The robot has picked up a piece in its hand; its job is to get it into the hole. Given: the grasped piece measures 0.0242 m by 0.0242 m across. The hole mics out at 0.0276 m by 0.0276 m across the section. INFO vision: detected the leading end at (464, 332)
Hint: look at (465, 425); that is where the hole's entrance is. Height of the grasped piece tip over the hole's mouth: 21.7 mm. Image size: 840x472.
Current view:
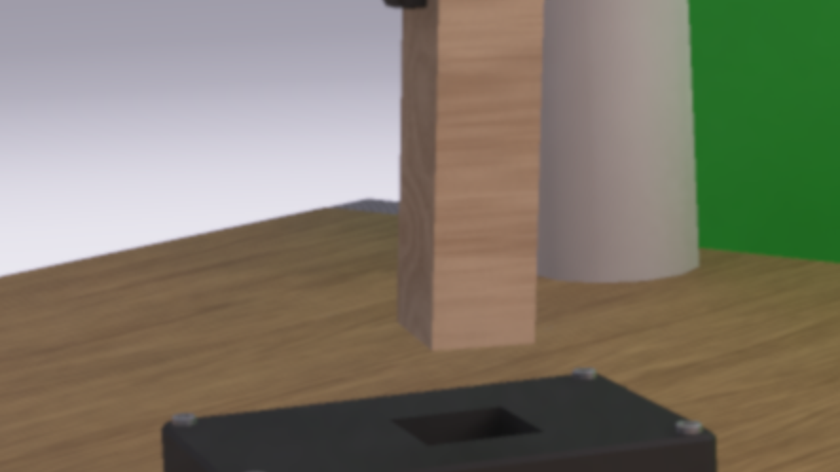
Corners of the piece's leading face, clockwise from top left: (396, 322), (495, 315), (534, 343), (432, 350)
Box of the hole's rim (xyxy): [388, 406, 544, 445]
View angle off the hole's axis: 76°
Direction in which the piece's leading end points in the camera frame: [0.01, 0.98, 0.20]
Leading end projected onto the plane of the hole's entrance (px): (469, 425)
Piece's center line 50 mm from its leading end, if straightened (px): (453, 115)
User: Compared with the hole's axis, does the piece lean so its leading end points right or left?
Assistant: Left
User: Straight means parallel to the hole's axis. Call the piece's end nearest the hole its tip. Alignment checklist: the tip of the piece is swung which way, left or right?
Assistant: left
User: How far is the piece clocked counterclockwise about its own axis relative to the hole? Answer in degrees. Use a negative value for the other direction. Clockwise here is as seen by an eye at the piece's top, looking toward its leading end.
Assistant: 0
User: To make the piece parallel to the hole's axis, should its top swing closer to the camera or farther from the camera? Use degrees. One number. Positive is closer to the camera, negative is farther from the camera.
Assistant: -4
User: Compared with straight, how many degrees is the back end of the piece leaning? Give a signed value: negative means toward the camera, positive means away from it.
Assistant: -4°
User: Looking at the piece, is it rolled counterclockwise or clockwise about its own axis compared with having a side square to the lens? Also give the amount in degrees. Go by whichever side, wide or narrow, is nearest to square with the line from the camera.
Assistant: Counterclockwise, 21°
